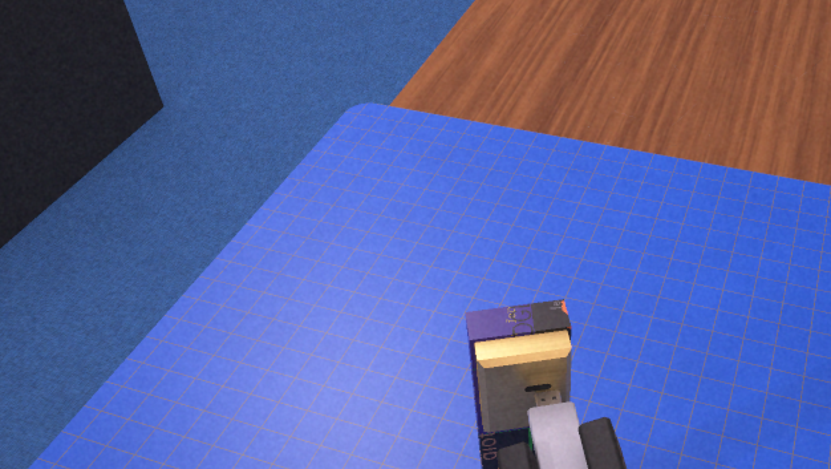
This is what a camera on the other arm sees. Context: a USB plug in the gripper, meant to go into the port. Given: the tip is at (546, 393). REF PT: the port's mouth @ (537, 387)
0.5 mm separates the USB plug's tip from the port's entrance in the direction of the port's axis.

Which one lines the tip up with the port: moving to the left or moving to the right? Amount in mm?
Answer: Left, 2.4 mm
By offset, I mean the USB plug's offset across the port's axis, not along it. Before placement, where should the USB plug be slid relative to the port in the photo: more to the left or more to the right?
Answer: It should be slid more to the left.
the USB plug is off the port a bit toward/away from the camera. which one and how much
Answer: away, 3.2 mm
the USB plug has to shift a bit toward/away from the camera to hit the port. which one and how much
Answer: toward, 3.2 mm
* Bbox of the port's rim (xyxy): [524, 383, 551, 392]
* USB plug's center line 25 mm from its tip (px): (561, 457)
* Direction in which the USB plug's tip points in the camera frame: [-0.16, -0.70, 0.70]
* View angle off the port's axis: 52.1°
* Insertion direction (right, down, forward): [-0.16, -0.70, 0.70]
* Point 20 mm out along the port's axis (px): (549, 438)
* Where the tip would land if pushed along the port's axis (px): (546, 392)
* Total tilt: 0.0°
